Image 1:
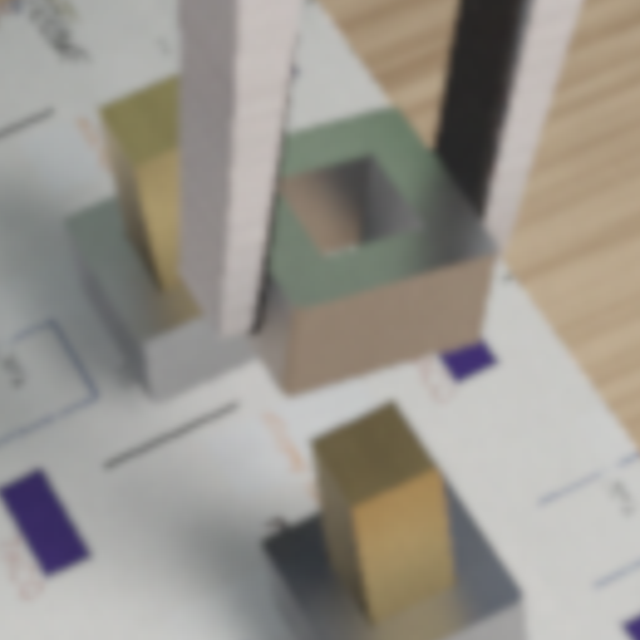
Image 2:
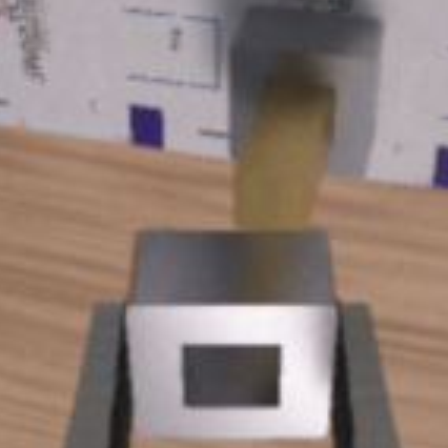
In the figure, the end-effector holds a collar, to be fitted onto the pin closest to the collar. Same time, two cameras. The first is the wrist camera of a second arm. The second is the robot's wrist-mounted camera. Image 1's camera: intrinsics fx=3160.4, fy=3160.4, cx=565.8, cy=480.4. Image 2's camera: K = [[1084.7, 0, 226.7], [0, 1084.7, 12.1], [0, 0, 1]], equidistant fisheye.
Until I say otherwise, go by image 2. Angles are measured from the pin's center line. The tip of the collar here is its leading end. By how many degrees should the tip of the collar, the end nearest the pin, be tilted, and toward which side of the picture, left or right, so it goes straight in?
13° to the right
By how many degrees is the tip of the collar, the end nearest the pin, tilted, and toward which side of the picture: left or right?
13° to the left
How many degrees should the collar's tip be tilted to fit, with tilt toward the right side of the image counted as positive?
13°
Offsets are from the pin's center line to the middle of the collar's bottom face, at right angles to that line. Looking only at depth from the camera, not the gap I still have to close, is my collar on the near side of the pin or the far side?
It's on the near side.
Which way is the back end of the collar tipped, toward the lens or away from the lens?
Toward the lens
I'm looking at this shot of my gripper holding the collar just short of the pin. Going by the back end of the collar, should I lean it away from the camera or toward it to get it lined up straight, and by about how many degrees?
Away from the camera, 4°
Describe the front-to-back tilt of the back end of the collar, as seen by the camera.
Leaning toward the camera
